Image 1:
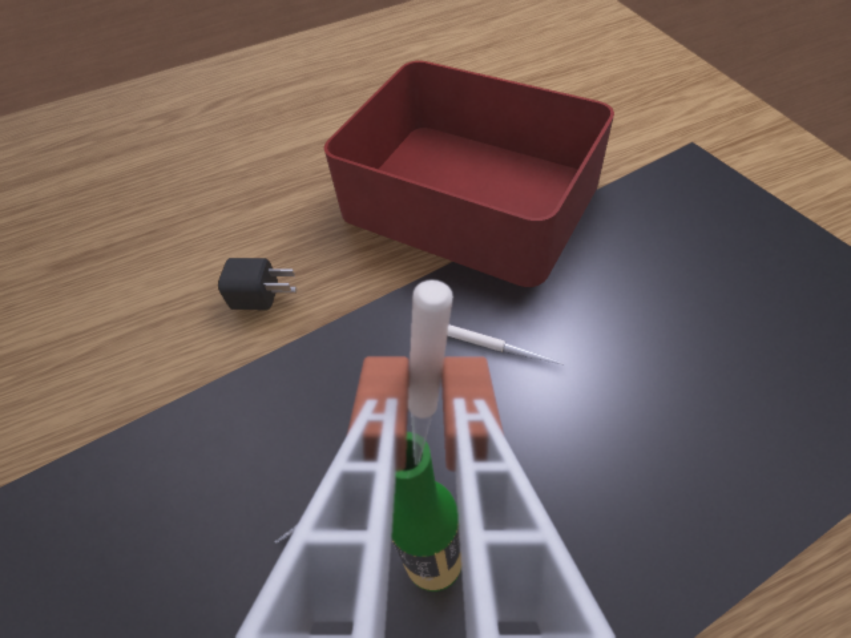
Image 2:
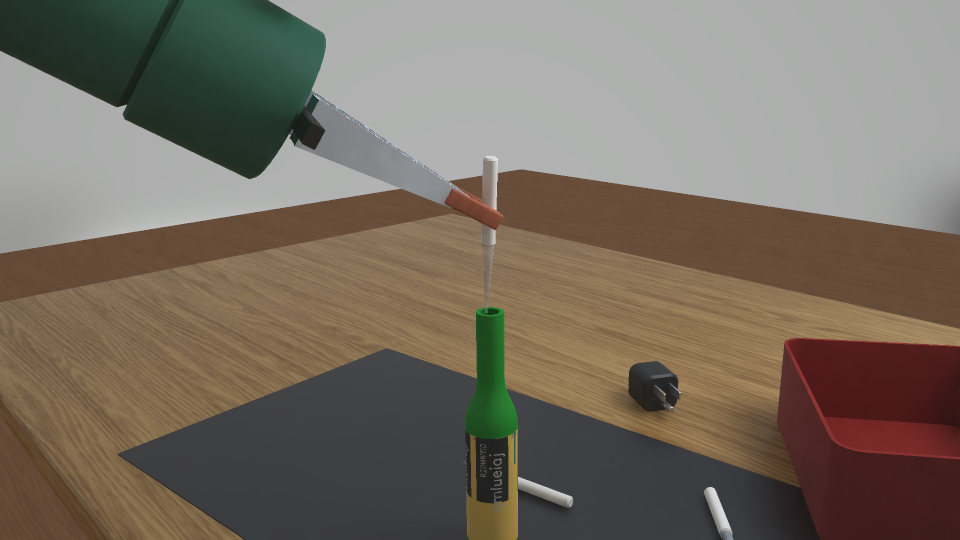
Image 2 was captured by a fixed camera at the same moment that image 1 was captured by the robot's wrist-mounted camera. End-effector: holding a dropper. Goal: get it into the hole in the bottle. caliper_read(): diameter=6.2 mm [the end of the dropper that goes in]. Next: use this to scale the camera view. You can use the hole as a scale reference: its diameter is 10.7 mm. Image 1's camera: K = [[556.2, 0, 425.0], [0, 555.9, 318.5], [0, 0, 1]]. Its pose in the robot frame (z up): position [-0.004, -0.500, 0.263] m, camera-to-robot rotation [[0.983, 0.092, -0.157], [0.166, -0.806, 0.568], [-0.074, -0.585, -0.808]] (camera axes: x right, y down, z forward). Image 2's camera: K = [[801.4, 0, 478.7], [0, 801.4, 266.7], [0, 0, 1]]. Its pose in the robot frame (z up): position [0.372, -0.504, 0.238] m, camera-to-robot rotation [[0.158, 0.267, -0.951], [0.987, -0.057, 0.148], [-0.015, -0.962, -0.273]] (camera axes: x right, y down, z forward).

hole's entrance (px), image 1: (405, 454)
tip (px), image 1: (417, 463)
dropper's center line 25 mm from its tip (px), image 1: (420, 429)
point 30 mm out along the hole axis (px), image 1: (394, 412)
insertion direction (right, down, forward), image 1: [0.07, 0.59, 0.81]
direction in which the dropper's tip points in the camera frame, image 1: [-0.05, 0.58, 0.81]
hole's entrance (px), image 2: (490, 311)
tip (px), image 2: (486, 312)
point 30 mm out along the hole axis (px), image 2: (489, 258)
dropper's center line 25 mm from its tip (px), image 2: (487, 269)
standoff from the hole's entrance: 1 mm
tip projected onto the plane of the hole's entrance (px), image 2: (486, 314)
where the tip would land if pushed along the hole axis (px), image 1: (417, 464)

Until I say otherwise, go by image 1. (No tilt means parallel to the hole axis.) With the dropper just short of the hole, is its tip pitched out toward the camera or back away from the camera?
Back away from the camera

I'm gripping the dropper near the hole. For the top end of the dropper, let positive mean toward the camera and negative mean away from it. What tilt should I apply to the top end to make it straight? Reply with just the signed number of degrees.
-2

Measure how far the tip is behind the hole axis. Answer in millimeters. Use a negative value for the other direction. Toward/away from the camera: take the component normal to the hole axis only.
-4

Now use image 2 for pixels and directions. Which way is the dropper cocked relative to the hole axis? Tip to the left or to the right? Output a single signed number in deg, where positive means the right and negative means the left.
-2

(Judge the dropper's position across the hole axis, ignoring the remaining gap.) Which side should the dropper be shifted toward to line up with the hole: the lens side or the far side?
the far side

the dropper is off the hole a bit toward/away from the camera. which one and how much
toward, 5 mm
